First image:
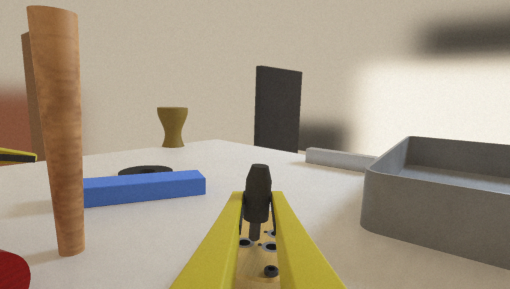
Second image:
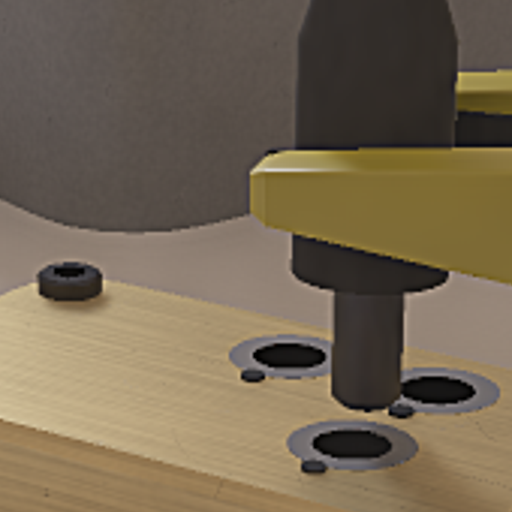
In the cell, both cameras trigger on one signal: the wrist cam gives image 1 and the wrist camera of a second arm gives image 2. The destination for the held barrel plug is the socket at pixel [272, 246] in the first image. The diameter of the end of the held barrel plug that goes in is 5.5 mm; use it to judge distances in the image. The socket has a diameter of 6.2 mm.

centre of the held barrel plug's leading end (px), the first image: [253, 239]
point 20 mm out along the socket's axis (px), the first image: [273, 206]
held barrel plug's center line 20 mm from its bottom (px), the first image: [257, 200]
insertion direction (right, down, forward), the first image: [-0.03, 0.99, 0.17]
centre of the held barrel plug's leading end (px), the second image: [365, 403]
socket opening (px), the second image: [436, 390]
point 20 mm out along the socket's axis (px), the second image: [443, 157]
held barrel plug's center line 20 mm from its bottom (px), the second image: [373, 161]
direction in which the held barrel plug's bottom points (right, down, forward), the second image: [0.03, 0.96, 0.27]
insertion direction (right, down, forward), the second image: [0.05, 0.95, 0.31]
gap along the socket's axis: 1.7 mm
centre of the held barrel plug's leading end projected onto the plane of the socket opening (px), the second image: [365, 423]
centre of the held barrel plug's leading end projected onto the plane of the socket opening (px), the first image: [253, 242]

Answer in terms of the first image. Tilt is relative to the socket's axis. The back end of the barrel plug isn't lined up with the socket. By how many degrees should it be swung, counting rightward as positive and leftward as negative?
-2.7°

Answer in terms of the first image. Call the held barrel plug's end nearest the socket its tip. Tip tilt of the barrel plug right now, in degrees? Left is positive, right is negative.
+2.7°

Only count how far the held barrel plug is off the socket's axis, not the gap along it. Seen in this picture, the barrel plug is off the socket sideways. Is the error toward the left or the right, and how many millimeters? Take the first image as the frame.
Toward the left, 8.8 mm

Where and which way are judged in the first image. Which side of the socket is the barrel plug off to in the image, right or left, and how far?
Left, 8.8 mm

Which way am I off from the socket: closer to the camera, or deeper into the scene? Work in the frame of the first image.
Deeper into the scene.

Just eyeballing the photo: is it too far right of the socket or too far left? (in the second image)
It's too far left.

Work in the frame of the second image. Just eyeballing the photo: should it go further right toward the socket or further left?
It should go further right.
